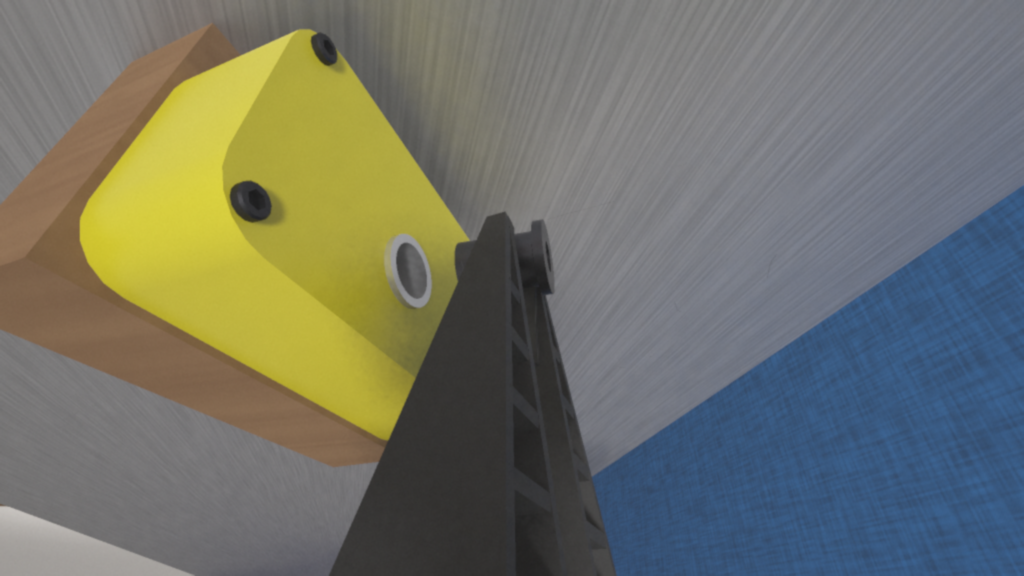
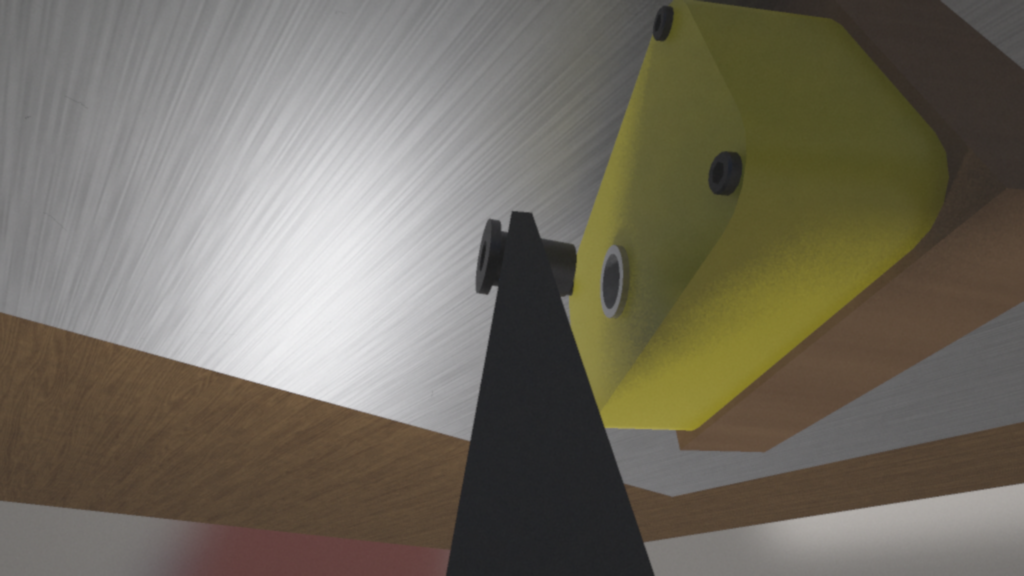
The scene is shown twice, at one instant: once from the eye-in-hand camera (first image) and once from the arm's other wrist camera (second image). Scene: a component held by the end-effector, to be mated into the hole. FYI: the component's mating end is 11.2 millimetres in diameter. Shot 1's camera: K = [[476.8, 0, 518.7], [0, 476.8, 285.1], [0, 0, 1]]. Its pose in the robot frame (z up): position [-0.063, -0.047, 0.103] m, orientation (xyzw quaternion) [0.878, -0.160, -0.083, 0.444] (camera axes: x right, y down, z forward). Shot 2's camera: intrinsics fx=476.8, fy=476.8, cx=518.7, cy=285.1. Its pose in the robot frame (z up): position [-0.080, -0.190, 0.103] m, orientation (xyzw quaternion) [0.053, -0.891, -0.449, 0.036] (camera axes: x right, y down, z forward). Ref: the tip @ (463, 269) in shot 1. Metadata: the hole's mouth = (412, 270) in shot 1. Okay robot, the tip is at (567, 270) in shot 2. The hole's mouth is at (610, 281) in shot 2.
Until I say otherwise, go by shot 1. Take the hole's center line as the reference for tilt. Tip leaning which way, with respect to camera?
Toward the camera.
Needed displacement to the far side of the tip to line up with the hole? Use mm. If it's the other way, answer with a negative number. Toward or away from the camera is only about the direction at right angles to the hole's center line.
-2.1
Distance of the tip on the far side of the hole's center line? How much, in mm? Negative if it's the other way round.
2.1
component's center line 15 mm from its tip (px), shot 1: (534, 258)
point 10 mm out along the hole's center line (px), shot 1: (455, 259)
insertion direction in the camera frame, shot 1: [-0.94, 0.21, 0.29]
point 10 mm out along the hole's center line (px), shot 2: (565, 278)
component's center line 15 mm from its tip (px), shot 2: (496, 258)
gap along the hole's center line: 10.2 mm
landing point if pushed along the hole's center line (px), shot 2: (614, 273)
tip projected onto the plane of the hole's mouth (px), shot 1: (419, 279)
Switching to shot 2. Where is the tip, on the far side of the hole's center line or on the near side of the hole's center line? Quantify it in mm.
near side, 2.5 mm
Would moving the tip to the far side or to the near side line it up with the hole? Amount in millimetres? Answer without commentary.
far side, 2.5 mm
